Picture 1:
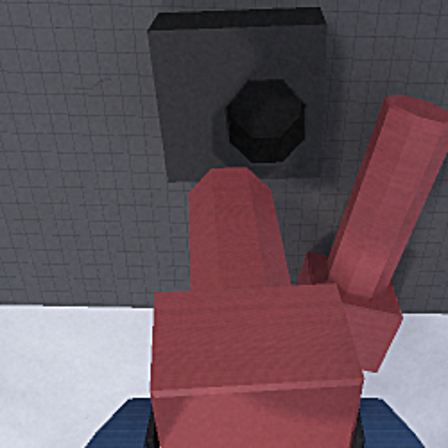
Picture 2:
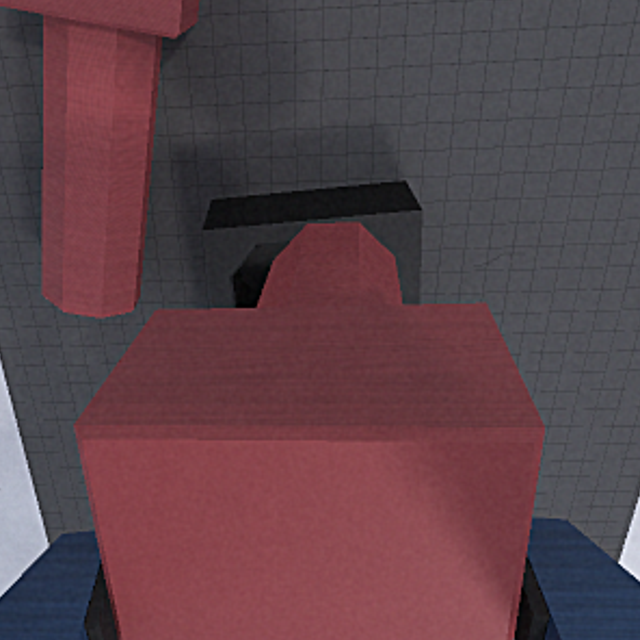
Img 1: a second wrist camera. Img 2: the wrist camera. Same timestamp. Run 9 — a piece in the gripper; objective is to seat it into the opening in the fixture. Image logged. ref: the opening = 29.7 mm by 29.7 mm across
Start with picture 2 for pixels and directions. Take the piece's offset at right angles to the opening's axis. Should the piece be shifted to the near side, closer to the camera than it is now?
No
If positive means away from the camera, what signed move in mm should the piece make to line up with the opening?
+16.2 mm
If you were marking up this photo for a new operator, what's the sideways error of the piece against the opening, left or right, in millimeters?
Right, 14.0 mm
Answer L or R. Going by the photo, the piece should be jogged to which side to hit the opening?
L
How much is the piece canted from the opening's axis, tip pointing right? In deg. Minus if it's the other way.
+5
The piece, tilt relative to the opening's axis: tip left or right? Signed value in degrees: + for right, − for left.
+5
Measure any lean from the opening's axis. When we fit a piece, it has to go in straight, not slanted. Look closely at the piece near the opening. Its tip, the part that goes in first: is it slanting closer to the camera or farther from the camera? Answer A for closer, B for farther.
B
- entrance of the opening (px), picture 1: [266, 124]
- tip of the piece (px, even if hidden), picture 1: [230, 205]
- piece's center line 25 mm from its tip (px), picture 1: [234, 243]
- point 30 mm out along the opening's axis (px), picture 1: [267, 152]
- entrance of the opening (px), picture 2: [282, 292]
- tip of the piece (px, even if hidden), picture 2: [333, 281]
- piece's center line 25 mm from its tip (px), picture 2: [330, 316]
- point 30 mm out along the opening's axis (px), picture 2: [282, 335]
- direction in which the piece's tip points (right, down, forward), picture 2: [0.14, -0.48, 0.87]
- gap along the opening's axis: 35.5 mm
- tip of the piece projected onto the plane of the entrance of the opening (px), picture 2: [326, 235]
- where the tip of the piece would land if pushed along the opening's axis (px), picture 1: [233, 168]
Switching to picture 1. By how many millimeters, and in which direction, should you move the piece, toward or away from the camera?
17.2 mm toward the camera
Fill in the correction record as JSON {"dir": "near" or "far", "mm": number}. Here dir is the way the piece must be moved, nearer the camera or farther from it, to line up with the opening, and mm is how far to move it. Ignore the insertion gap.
{"dir": "near", "mm": 17.2}
